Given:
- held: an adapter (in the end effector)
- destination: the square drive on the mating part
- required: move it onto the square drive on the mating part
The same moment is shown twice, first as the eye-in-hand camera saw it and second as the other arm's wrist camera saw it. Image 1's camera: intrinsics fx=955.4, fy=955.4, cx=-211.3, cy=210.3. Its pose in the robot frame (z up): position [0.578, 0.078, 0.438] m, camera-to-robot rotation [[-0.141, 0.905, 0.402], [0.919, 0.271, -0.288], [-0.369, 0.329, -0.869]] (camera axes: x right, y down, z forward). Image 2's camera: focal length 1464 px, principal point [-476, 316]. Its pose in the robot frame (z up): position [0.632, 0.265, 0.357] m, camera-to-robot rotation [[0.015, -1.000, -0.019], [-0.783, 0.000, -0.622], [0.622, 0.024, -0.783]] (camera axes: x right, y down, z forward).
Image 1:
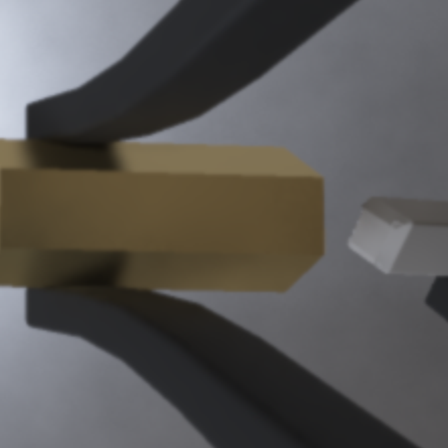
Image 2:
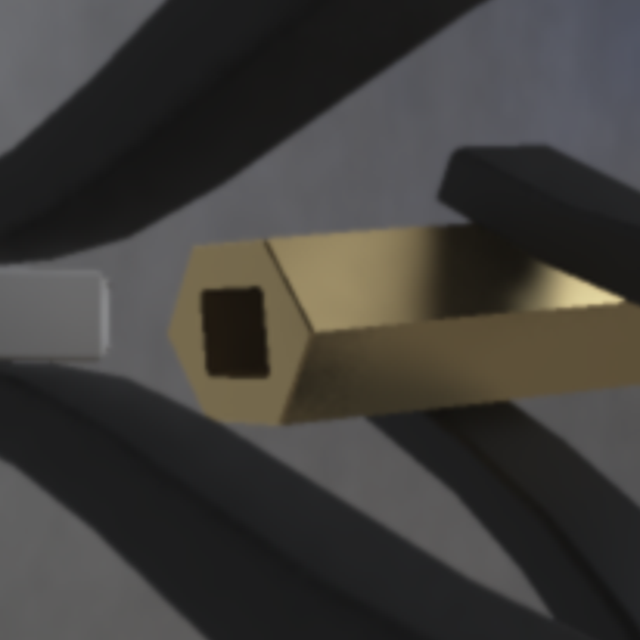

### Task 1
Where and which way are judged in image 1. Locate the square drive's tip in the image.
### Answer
[369, 233]

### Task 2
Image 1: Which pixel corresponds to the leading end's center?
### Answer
[286, 219]

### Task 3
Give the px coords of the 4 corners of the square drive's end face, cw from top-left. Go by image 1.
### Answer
[362, 201], [398, 223], [376, 267], [343, 243]

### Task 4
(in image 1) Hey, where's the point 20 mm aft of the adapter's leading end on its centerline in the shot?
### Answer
[161, 216]

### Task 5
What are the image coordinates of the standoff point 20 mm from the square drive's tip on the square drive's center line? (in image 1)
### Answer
[261, 227]

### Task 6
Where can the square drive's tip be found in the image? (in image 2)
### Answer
[94, 317]

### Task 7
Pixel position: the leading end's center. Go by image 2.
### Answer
[233, 333]

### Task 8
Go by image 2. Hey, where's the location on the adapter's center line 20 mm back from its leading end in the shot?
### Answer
[387, 318]

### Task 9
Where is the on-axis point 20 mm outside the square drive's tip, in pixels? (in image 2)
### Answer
[269, 319]

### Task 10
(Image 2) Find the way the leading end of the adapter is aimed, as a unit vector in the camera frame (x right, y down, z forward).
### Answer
[-0.97, 0.08, -0.23]

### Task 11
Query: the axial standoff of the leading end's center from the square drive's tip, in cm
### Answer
1.60

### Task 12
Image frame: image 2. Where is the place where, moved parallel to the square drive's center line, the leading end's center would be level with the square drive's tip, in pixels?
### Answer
[92, 331]

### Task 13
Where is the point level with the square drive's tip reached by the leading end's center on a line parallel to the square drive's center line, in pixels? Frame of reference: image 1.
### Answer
[372, 224]

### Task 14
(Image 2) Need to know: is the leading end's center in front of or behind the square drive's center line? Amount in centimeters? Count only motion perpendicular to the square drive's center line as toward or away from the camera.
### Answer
0.03 cm behind

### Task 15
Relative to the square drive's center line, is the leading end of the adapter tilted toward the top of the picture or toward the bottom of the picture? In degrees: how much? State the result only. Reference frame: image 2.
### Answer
5.3 degrees down

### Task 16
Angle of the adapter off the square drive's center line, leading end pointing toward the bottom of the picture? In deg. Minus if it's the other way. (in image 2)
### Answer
5.3

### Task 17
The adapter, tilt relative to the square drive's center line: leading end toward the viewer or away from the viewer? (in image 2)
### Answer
toward

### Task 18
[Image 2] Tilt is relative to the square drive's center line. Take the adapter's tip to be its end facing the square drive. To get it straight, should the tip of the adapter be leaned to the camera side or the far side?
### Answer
Lean it 7.4° to the far side.
